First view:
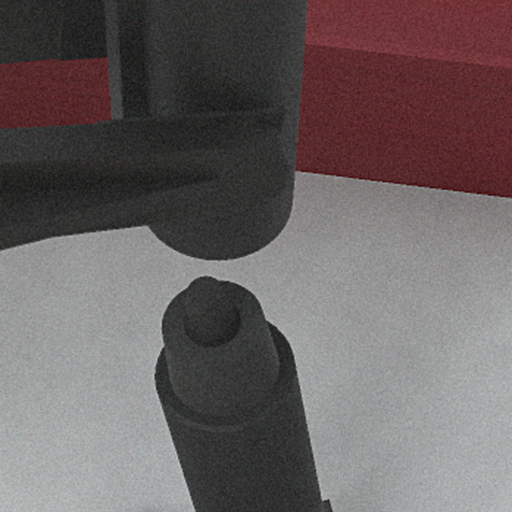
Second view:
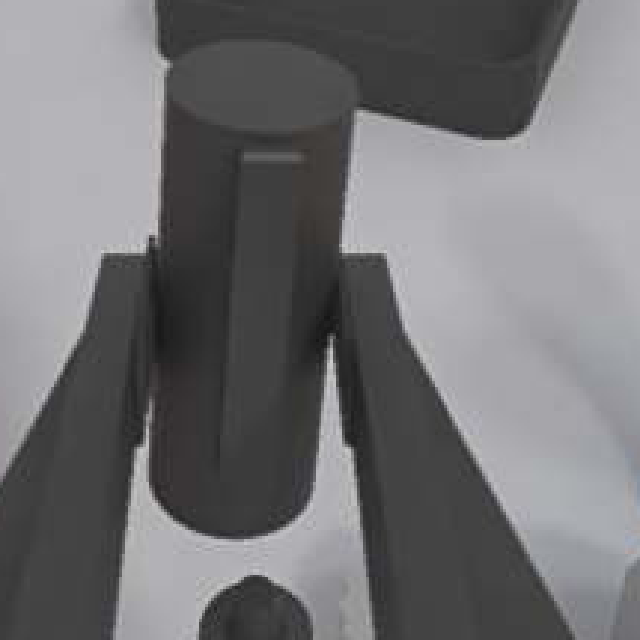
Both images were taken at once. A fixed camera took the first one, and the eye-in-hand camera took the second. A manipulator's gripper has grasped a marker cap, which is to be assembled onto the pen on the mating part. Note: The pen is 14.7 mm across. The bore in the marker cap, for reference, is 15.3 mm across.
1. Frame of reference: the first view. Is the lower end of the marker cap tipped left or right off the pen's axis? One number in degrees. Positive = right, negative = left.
-8
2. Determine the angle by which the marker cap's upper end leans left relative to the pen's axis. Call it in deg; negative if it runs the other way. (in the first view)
-8
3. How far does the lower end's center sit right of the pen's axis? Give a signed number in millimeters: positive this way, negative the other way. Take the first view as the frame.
4.1
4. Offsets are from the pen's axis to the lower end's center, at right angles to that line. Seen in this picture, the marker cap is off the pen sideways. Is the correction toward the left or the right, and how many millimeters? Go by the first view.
Toward the left, 4.1 mm
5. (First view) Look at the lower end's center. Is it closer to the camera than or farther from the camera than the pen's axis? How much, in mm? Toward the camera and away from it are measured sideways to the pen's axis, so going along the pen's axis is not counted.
farther, 2.8 mm
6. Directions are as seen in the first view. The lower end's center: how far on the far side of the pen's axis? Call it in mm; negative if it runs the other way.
2.8
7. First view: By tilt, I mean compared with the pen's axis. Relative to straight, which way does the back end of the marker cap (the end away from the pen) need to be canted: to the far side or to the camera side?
Far side
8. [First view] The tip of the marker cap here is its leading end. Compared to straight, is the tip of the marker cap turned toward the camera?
No
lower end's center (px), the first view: (216, 197)
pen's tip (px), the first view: (204, 290)
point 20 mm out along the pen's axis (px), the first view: (180, 197)
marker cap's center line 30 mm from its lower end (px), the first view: (218, 40)
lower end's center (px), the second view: (230, 475)
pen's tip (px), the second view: (255, 591)
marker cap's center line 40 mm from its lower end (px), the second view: (255, 165)
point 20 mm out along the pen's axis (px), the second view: (256, 476)
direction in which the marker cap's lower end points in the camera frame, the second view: [-0.06, 0.91, 0.42]
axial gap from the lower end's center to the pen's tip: 14.8 mm
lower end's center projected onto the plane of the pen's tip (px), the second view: (231, 559)
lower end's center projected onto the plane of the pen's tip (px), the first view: (231, 265)
